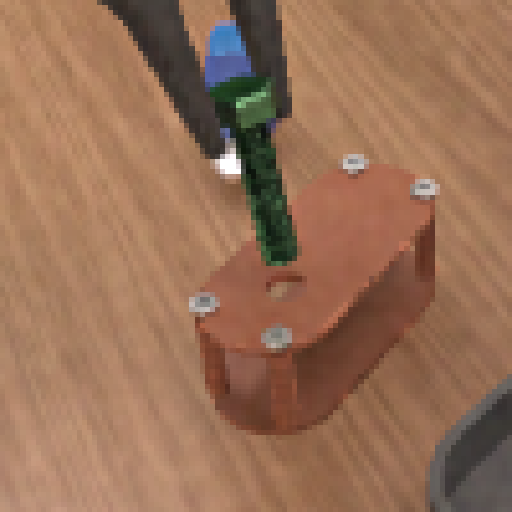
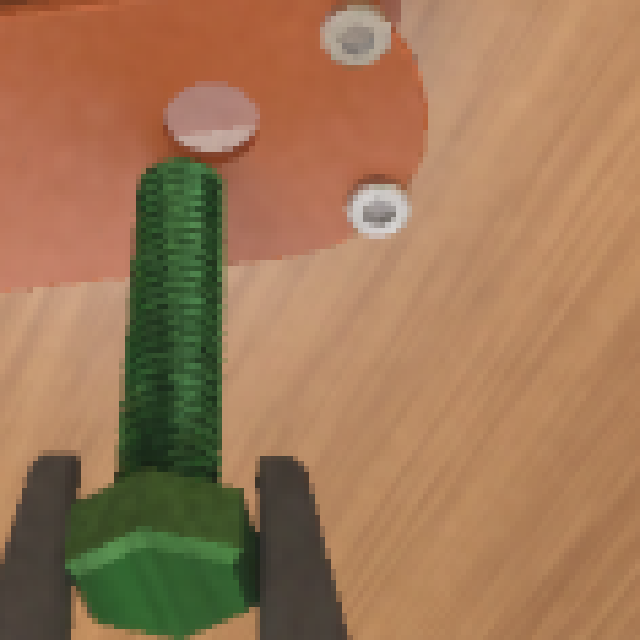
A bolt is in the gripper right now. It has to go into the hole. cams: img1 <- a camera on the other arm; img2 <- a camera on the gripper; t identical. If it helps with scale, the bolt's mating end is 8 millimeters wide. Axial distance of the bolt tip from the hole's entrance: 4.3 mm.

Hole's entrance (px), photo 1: (286, 287)
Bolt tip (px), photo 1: (281, 257)
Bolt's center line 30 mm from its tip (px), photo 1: (248, 125)
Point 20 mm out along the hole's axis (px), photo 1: (277, 209)
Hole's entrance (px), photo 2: (211, 124)
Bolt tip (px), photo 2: (181, 186)
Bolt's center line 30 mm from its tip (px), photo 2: (167, 491)
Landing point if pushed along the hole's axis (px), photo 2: (182, 158)
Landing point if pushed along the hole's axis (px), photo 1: (283, 273)
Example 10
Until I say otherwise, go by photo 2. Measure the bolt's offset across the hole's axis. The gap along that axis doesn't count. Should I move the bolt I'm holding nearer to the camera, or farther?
I should move it nearer.
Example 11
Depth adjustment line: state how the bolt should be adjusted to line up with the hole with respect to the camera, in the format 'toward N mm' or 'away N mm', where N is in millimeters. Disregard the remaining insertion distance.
toward 4 mm
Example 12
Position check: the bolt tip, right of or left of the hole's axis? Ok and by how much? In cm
Left, 0.3 cm
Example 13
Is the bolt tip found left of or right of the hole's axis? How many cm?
Left, 0.3 cm
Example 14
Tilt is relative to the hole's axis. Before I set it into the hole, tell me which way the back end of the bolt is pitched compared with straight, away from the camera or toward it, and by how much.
Away from the camera by 11.7°
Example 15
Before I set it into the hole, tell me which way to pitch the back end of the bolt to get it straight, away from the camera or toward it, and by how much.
Toward the camera by 11.7°
